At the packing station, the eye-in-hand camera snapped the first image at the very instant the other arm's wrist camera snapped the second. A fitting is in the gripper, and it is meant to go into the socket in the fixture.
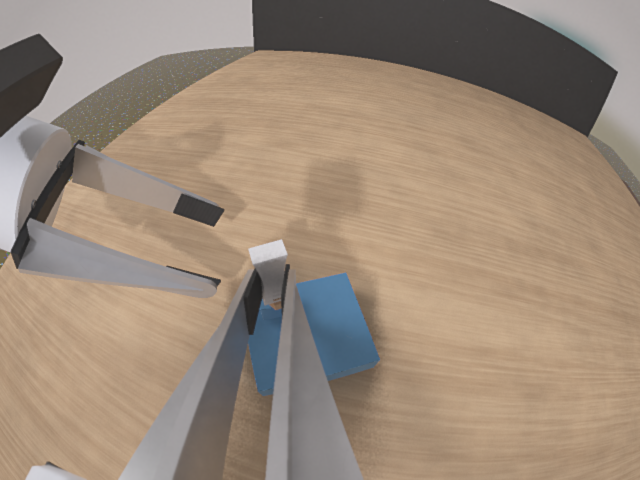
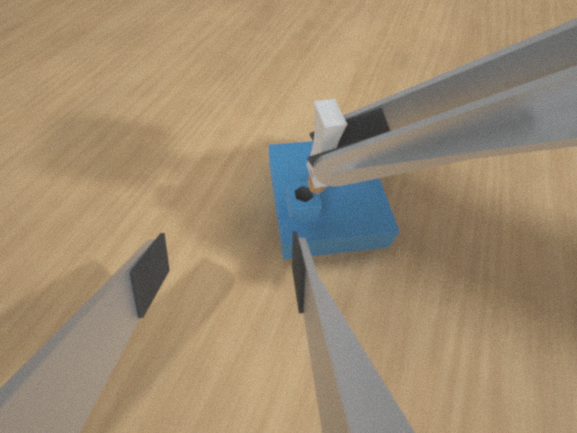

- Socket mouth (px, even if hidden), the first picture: (272, 295)
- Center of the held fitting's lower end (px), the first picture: (277, 303)
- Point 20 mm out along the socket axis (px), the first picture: (267, 277)
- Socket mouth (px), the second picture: (304, 194)
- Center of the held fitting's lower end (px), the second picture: (316, 187)
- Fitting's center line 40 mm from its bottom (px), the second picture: (327, 129)
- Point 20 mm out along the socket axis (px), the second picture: (307, 169)
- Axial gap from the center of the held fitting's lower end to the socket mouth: 1.8 mm
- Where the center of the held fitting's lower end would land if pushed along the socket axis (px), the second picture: (316, 189)
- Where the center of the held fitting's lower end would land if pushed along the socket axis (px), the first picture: (278, 304)
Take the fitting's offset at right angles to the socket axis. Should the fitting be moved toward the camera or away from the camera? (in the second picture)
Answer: toward the camera
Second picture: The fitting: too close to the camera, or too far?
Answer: Too far
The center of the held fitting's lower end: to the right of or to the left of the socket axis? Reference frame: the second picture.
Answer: Right
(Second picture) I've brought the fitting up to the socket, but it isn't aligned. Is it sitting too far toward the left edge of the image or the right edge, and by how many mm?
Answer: The right edge, 6.1 mm
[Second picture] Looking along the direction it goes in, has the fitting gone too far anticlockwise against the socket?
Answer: Yes
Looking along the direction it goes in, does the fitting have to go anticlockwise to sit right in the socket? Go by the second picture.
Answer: No
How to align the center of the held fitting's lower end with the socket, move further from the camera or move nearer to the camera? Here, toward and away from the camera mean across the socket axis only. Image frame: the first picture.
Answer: Further
